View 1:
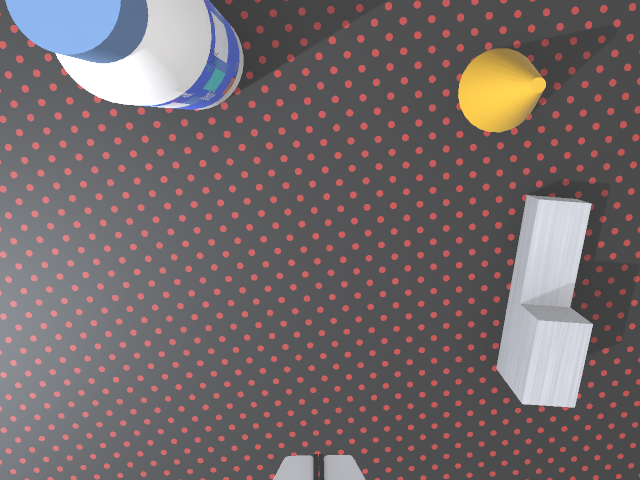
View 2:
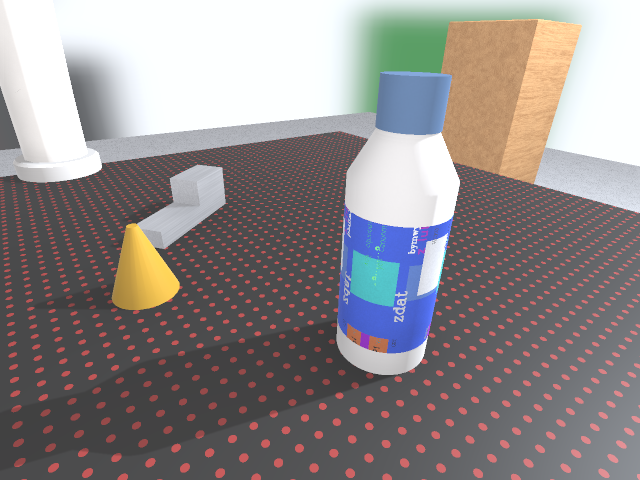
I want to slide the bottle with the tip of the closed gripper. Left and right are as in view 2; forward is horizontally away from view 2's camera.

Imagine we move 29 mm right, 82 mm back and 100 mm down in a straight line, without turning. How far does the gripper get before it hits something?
About 119 mm
